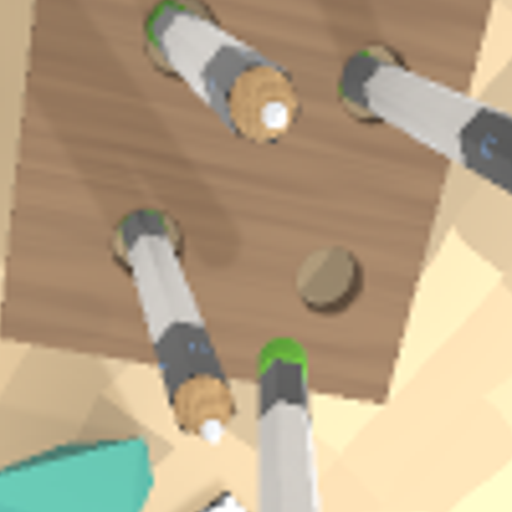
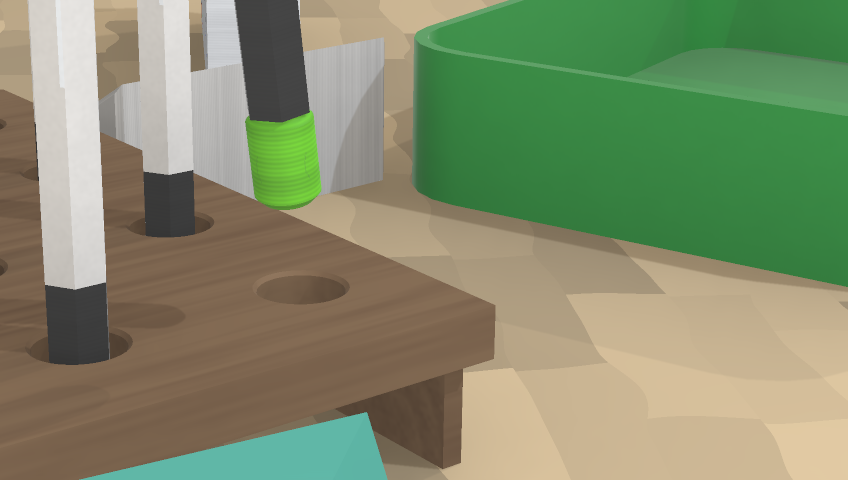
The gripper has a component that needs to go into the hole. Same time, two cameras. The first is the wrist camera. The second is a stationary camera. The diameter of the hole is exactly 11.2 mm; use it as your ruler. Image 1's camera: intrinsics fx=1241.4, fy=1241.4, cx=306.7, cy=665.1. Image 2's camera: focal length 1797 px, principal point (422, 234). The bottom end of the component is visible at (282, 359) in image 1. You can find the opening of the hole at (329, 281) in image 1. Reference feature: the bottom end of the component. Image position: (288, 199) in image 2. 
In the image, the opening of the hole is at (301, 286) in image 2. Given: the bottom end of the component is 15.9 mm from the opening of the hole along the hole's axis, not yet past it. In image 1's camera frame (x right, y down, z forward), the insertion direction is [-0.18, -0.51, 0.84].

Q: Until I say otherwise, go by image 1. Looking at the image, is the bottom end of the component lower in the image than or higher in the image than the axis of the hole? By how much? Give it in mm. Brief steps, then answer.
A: Leading end at (282, 359), hole at (329, 281)
Gap along the axis ≈ 15.9 mm
Pushed straight in, it lands at (266, 331)
Its miss has a component of 46.7 px down in the image
Scale that way ≈ 5.86 px/mm
Offset = 46.7 / 5.86 = 8.0 mm
=> Lower, 8.0 mm
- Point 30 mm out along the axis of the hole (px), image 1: (369, 331)
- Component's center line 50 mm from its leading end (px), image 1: (288, 482)
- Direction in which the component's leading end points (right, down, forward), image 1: [-0.03, -0.52, 0.85]
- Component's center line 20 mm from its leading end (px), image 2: (269, 35)
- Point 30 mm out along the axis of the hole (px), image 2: (299, 52)
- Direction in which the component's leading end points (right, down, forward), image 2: [0.07, 0.90, 0.44]
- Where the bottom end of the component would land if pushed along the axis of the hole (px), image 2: (290, 327)
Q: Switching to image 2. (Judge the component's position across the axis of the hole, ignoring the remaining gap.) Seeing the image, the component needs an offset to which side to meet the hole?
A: The right
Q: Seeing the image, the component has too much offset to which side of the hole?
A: The left
